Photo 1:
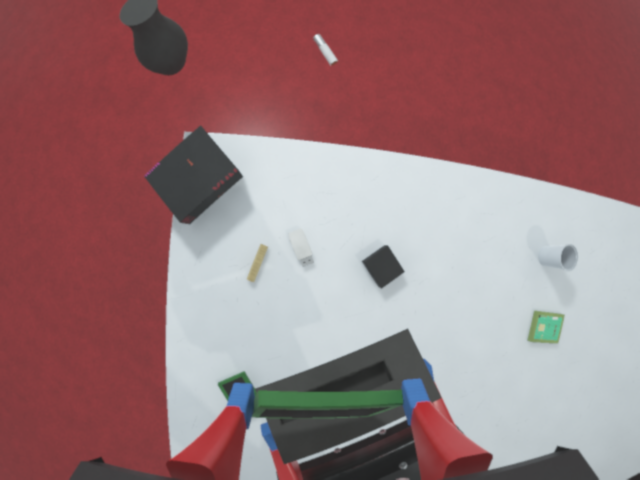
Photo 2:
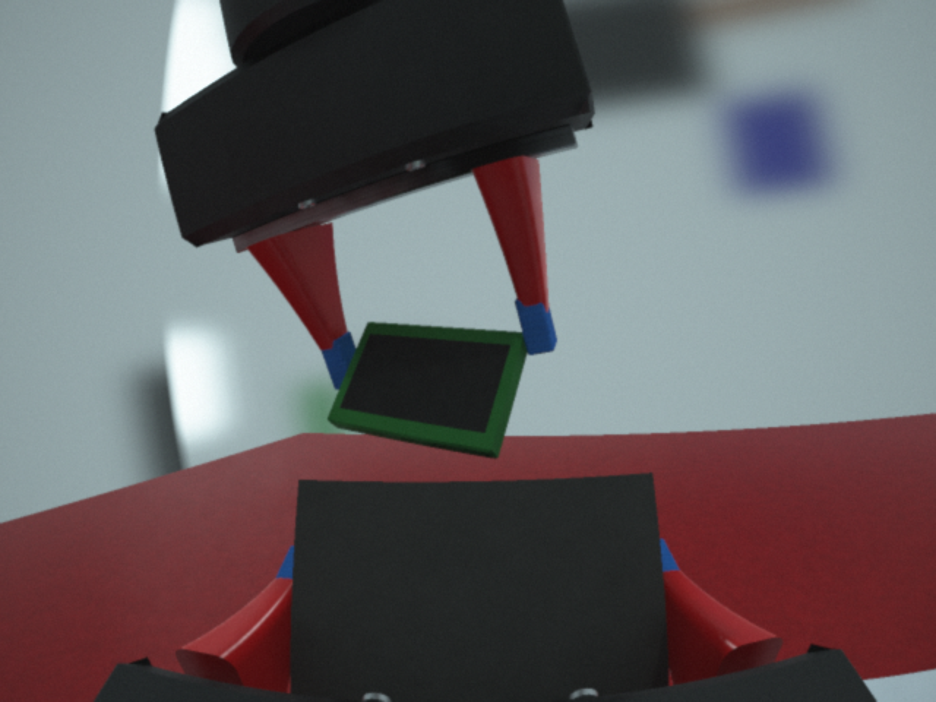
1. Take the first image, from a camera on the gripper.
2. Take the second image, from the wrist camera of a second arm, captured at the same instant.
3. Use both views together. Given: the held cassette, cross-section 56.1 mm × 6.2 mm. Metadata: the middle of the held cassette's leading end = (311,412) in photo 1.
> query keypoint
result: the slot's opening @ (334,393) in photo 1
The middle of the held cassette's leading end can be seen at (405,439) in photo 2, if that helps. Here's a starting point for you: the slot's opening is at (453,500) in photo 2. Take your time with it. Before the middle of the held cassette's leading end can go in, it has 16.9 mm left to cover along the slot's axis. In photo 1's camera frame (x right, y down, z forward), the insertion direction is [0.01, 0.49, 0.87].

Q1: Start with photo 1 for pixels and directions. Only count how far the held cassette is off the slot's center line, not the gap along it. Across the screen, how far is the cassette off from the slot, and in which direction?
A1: 10.5 mm to the left

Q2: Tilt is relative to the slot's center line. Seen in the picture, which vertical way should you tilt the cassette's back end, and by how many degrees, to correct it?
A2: Down, 6.1°

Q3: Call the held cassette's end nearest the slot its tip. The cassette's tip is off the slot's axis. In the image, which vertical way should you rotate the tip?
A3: Up

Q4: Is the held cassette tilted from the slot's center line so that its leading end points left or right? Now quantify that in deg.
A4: Left, 16.0°

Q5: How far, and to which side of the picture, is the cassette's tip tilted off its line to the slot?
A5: 16.0° to the left

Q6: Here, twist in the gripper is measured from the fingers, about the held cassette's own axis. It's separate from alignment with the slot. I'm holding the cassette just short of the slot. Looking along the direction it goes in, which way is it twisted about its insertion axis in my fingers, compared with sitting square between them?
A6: Counterclockwise

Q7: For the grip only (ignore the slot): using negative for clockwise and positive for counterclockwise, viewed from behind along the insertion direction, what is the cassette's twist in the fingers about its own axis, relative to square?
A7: 1.8°

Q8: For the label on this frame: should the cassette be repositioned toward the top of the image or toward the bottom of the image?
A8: Top

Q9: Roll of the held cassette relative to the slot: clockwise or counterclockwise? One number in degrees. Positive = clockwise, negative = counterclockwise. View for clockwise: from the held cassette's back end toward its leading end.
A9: 19.6
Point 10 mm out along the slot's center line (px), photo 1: (334,391)
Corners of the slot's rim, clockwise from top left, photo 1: (273,403), (384,360), (393,380), (281,424)
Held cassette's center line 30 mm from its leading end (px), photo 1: (330,402)
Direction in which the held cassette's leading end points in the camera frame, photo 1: [-0.27, 0.57, 0.78]
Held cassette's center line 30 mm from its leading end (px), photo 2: (436,350)
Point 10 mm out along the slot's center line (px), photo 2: (453,467)
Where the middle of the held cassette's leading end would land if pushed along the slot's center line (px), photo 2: (403,497)
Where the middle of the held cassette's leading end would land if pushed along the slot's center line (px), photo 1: (313,413)

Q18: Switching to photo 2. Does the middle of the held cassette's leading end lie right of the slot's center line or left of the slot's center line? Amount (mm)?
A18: Left, 14.2 mm

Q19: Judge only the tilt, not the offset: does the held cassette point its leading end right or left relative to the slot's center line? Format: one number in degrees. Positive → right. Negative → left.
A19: -17.1

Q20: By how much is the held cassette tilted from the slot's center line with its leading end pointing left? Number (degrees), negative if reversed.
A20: 17.1
